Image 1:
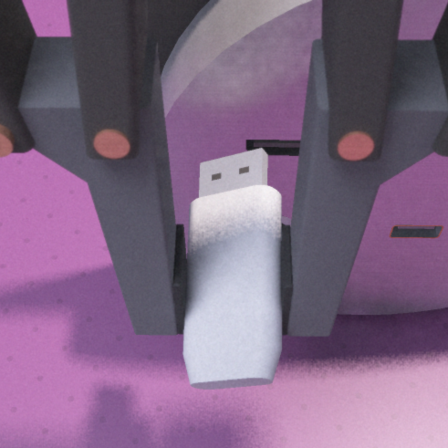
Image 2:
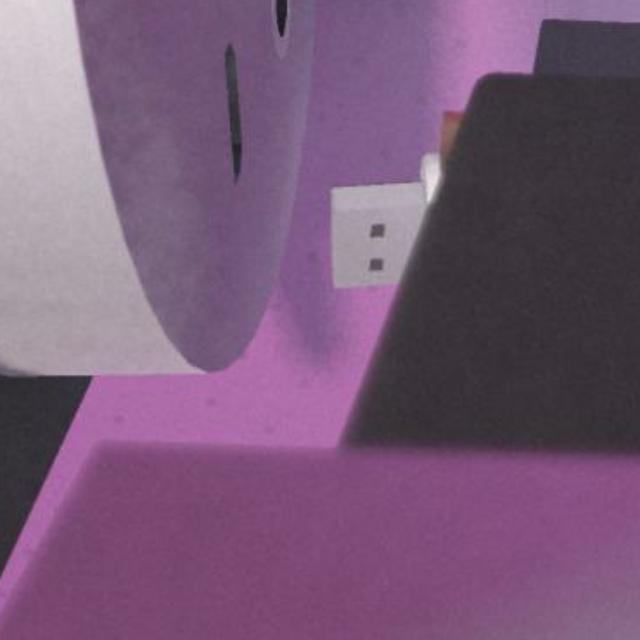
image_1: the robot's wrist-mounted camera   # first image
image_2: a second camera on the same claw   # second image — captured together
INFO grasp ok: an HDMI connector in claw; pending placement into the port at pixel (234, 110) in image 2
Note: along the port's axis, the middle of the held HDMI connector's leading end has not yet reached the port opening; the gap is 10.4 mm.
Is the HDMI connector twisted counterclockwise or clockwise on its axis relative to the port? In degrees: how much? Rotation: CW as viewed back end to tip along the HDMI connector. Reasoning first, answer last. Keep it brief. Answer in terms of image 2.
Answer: Across its tip, its midline runs from x=330, y=214 to x=333, y=251
Matched to the port, that would run from x=331, y=221 to x=333, y=243
So it's rolled about 26° counterclockwise
=> 26° counterclockwise
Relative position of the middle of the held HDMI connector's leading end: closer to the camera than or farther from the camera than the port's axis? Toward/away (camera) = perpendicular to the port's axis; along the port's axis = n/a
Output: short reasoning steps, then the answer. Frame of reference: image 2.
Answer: Image 2: tip at x=332, y=232, port at x=234, y=110
Image 1: tip at x=235, y=160, port at x=278, y=147
Let g be the gap along the axis, d the offset away from image 2's camera, and s the offset downward in image 2
s ≈ 12.4 mm
In image 2 it looks 9.5 mm out along the axis: 0.98 g + 0.19 d - 0.01 s = 9.5
In image 1 it looks -9.0 mm across the axis (right is positive): -0.53 d - 0.85 s = -9.0
Solving: g = 10.4 mm, d = -2.9 mm
=> closer
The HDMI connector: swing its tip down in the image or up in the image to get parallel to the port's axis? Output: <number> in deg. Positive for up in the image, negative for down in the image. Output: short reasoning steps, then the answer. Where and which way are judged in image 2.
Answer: Tip at x=332, y=232
10 mm back along its center line: x=431, y=225
If it were straight, that would be at x=432, y=232
The difference has a component of 6.0 px up in the image
At about 9.84 px/mm, that's 6.0 / 9.84 = 0.6 mm
Its back end leans asin(0.6 / 10) = 3° that way, so its tip points down in the image
=> +3
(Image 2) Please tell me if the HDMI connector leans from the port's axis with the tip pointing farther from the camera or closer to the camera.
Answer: closer
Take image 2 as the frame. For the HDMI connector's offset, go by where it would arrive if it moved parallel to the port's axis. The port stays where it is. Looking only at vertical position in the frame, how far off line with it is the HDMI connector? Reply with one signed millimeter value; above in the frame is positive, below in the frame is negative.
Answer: -12.4 mm
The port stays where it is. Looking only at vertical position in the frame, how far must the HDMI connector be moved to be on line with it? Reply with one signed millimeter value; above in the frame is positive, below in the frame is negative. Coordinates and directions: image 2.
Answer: +12.4 mm
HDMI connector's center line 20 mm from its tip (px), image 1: x=233, y=249
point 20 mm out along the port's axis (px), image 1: x=281, y=222
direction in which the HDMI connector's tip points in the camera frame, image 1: [0.02, -0.95, 0.30]
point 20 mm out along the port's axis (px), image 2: x=431, y=111
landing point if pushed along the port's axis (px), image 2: x=226, y=232
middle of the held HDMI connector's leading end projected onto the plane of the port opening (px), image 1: x=235, y=121
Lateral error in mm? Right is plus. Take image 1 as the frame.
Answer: -9.3 mm
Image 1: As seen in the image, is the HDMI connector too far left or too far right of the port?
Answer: Too far left
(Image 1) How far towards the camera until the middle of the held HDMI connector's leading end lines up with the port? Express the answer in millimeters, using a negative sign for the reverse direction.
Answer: -8.6
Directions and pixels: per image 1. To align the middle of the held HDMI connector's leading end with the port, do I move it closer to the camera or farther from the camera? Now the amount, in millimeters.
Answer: 8.6 mm farther
